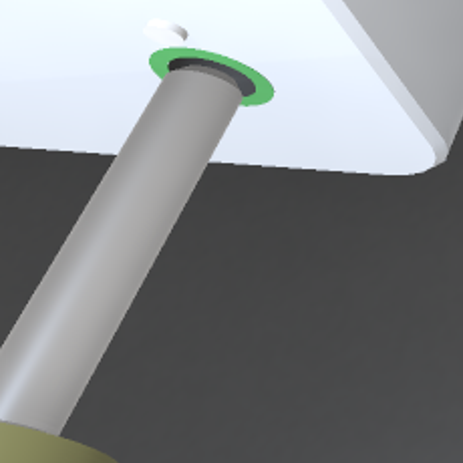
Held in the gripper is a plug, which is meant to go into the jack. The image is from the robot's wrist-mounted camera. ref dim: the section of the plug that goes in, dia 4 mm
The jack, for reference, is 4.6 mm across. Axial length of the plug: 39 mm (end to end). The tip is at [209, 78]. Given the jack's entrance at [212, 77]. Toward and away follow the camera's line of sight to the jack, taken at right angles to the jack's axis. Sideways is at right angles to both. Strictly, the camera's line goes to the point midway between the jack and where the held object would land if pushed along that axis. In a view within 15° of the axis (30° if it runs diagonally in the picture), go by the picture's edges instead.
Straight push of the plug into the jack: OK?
Yes. It's lined up and straight, so push it straight in.
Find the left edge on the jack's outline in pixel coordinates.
[168, 62]
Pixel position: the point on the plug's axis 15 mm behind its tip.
[40, 373]
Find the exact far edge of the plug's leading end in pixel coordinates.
[204, 87]
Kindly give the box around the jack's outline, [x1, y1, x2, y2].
[168, 56, 256, 97]
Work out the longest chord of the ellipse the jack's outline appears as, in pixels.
91 px
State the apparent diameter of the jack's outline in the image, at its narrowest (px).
33 px
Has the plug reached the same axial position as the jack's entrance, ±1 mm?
Yes
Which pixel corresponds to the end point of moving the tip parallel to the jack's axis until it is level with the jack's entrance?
[211, 75]
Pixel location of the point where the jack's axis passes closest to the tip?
[211, 79]
